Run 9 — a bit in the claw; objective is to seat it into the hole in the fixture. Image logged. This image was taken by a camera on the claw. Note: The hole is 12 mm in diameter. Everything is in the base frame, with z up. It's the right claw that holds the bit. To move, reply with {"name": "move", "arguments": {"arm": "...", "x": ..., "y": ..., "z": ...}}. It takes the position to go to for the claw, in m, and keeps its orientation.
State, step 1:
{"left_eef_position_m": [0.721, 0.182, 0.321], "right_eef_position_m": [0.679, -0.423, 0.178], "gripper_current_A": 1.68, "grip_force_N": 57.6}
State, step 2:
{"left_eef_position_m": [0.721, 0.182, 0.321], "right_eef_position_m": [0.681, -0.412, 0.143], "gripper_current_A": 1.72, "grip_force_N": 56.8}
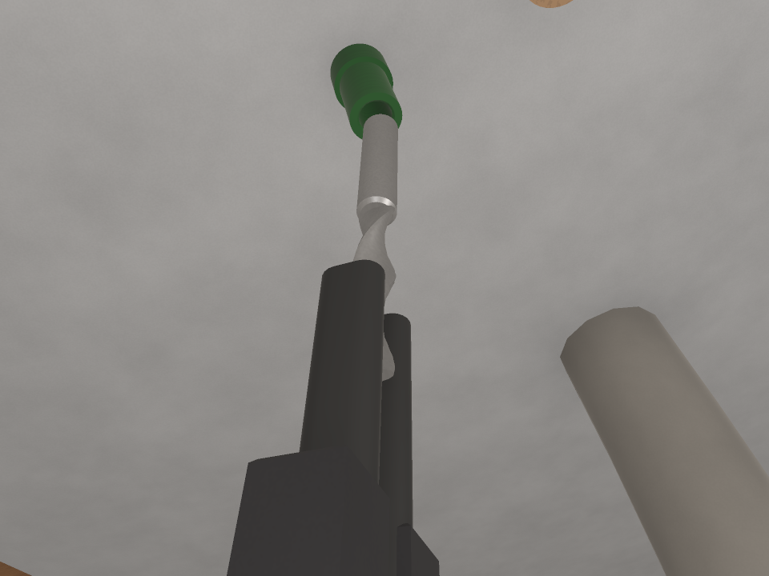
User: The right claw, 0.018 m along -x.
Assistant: {"name": "move", "arguments": {"arm": "right", "x": 0.663, "y": -0.412, "z": 0.143}}
